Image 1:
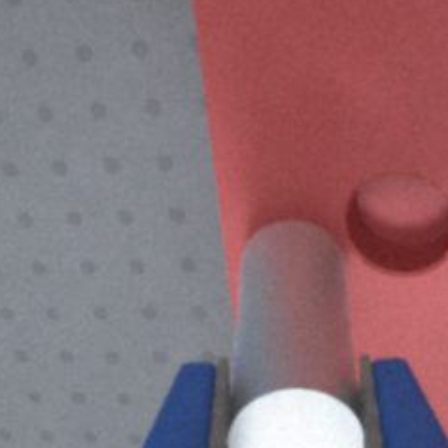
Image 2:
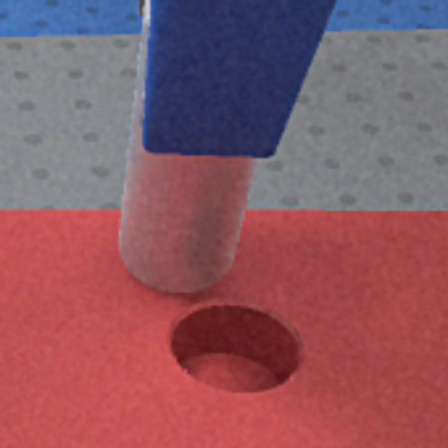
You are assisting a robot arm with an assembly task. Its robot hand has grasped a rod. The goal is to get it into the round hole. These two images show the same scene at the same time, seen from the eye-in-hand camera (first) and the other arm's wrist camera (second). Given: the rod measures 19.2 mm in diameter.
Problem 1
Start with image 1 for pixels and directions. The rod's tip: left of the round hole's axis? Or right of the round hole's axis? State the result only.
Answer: left
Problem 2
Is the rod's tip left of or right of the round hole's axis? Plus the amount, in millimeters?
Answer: 15.5 mm left
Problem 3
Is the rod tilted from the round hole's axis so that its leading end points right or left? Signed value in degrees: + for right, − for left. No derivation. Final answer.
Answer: -14
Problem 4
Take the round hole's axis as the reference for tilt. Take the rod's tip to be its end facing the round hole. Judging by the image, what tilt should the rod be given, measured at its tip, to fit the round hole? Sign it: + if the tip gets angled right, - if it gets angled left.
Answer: 14°
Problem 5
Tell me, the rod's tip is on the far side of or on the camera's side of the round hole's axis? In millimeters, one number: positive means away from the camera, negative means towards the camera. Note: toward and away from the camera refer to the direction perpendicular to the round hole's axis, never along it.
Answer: 14.3
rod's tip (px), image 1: (292, 266)
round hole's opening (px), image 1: (399, 225)
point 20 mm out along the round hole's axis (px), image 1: (382, 280)
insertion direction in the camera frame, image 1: [0.22, -0.47, 0.85]
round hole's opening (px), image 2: (236, 344)
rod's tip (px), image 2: (176, 244)
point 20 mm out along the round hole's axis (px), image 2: (255, 243)
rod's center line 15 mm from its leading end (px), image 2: (187, 185)
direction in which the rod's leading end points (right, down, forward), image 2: [-0.06, 0.52, 0.85]
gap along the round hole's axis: 3.8 mm
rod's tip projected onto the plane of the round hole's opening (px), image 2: (174, 262)
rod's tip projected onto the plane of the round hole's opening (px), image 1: (296, 256)
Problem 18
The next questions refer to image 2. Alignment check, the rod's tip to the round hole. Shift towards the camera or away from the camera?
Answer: towards
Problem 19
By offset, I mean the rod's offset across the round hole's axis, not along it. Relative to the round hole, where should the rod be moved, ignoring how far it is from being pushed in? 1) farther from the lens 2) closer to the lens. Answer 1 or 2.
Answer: 2
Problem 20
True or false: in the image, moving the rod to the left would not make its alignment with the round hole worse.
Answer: False
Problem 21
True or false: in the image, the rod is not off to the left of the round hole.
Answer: False
